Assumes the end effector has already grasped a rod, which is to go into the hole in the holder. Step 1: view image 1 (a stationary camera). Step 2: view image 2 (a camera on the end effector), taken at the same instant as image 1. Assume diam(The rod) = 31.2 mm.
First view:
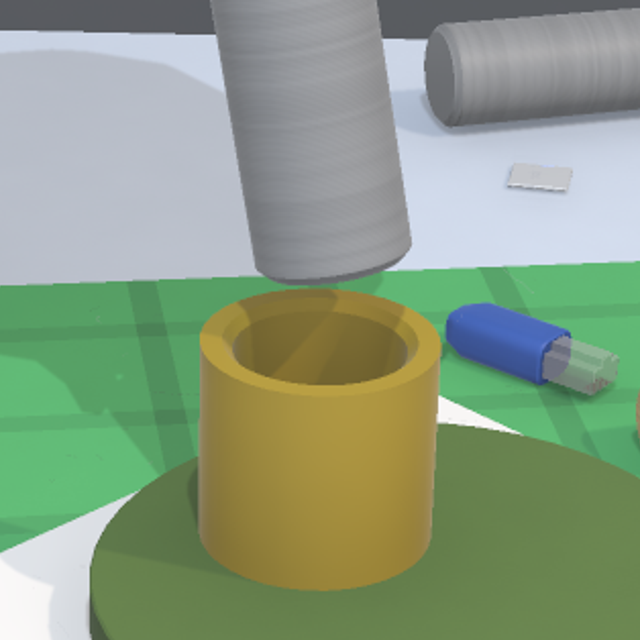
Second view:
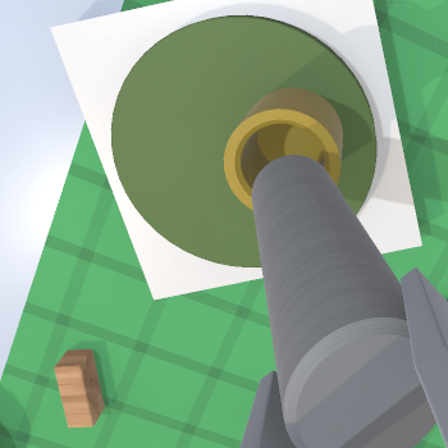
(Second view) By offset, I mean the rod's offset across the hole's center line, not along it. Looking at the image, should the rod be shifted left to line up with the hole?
Yes
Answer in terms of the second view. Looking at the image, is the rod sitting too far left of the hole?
No
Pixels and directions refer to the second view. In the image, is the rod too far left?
No
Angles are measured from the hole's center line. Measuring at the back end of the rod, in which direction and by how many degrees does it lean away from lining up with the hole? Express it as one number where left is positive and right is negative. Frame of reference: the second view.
-11°
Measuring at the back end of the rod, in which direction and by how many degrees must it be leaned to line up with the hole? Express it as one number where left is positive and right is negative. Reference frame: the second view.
+11°
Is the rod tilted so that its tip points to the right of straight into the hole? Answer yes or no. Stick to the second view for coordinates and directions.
no
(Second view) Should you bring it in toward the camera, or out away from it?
In toward the camera
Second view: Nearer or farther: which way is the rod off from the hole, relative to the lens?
Farther
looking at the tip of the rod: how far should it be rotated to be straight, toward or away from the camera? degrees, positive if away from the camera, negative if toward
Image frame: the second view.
-8°
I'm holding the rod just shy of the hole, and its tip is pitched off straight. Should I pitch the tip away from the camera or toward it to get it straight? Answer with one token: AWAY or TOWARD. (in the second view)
TOWARD
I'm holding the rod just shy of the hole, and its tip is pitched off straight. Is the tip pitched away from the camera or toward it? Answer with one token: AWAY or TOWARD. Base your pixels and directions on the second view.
AWAY
